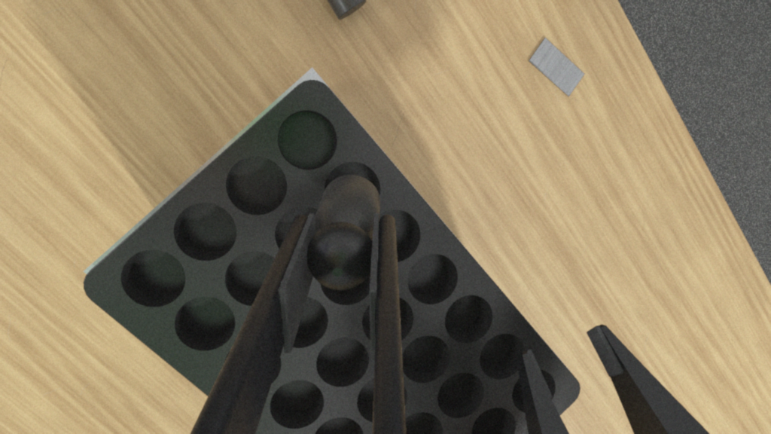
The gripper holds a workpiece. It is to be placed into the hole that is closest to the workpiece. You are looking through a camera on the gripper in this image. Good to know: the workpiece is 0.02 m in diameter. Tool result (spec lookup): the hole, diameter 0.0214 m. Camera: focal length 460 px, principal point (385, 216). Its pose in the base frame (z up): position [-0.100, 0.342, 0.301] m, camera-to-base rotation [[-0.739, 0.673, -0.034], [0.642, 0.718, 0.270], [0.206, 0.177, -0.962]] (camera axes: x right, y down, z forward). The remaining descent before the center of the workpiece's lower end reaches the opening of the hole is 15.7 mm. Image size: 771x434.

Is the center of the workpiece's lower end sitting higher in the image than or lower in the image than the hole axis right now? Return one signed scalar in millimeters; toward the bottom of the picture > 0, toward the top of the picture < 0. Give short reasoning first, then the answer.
Leading end at (351, 202), hole at (352, 190)
Gap along the axis ≈ 15.7 mm
Pushed straight in, it lands at (345, 196)
Its miss has a component of 5.6 px toward the bottom of the picture
Scale that way ≈ 2.63 px/mm
Offset = 5.6 / 2.63 = 2.1 mm
Final answer: 2.1
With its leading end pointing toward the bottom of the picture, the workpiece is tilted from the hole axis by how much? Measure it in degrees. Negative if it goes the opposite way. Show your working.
Leading end at (351, 202)
30 mm back along its center line: (344, 238)
If it were straight, that would be at (365, 217)
The difference has a component of 21.2 px toward the bottom of the picture
At about 3.46 px/mm, that's 21.2 / 3.46 = 6.1 mm
Its rear end leans asin(6.1 / 30) = 12° that way, so its leading end points toward the top of the picture
Final answer: -12
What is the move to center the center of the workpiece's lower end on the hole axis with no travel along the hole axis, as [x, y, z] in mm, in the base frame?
[-3.4, 0.1, 0.0]
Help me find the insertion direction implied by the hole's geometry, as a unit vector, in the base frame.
[0.00, 0.00, -1.00]
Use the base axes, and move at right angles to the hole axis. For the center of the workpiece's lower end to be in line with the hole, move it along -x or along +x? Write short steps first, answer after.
Move right ≈ 2.6 mm, along [-0.75, 0.66, 0.00]
Move toward the bottom of the picture ≈ -2.1 mm, along [0.66, 0.75, 0.00]
x: 2.6 × -0.75 + -2.1 × 0.66 = -3.3 mm
Final answer: -x
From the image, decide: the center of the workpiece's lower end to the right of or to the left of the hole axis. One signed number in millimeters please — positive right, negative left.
-2.6
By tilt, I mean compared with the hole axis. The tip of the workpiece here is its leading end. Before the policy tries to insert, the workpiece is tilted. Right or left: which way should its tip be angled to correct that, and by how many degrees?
Left, 12 degrees
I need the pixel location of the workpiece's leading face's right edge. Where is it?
(378, 203)
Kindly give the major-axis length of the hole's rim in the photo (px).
57
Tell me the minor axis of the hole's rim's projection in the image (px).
55
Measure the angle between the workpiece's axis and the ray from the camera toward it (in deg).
21
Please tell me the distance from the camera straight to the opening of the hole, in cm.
17.5 cm
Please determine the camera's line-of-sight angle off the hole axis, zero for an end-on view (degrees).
11
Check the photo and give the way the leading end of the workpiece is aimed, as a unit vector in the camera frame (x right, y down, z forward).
[0.00, -0.38, 0.93]
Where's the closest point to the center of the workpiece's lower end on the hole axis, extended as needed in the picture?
(359, 195)
